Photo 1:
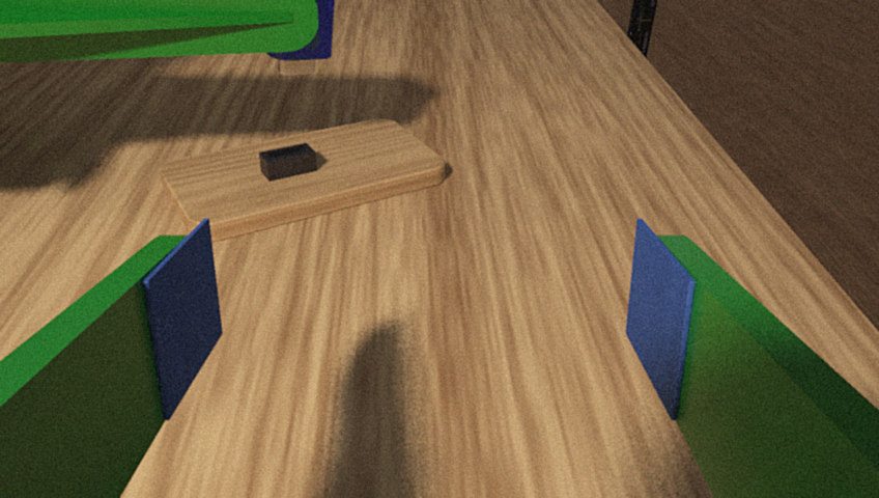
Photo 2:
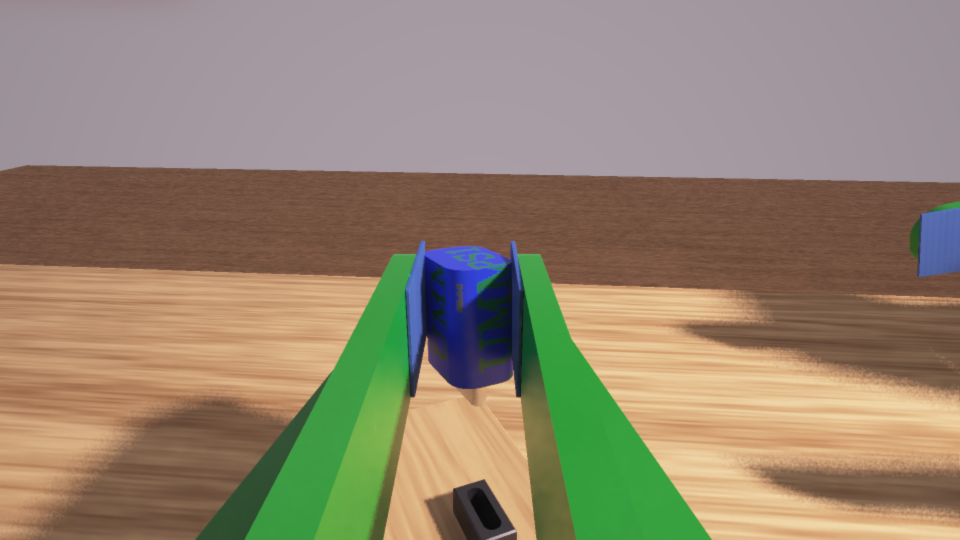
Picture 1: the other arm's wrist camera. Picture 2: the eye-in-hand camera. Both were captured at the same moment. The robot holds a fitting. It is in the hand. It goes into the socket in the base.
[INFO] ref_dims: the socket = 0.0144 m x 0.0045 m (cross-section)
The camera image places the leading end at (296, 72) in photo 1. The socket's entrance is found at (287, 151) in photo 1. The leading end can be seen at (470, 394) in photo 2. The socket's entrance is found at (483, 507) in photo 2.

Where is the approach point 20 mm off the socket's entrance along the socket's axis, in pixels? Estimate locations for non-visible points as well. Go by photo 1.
(282, 100)
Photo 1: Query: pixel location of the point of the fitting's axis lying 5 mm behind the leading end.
(297, 58)
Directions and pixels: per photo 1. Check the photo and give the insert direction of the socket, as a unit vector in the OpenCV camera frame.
[-0.04, 0.83, 0.55]
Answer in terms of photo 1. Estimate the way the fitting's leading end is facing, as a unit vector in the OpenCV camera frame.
[-0.14, 0.84, 0.52]
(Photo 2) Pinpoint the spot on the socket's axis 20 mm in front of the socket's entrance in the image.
(483, 440)
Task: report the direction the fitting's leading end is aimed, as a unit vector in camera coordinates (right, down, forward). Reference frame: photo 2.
[0.02, 0.97, 0.24]
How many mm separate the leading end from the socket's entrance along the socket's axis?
28.8 mm
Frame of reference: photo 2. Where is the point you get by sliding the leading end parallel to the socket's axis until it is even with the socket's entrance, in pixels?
(470, 491)
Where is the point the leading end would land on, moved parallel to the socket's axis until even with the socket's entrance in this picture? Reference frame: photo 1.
(302, 147)
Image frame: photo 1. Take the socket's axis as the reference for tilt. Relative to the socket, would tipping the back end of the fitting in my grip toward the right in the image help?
No
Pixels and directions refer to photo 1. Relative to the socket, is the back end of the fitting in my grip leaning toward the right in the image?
Yes
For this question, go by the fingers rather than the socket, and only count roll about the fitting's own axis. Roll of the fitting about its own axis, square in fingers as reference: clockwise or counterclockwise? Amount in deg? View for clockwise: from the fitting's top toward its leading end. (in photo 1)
25° counterclockwise
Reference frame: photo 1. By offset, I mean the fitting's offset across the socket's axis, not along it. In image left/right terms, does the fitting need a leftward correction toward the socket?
Yes
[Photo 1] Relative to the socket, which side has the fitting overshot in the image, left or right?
Right
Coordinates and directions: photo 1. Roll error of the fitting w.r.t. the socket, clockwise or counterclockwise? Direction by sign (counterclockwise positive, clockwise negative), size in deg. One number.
2
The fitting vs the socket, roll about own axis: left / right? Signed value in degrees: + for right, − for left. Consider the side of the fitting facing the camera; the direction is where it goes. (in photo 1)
2
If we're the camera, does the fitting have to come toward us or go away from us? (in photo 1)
toward us
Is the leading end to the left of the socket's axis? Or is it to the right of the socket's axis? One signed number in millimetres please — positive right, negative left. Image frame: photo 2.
-3.2
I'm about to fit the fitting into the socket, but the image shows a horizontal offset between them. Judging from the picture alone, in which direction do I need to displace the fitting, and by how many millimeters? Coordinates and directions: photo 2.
Right, 3.2 mm.
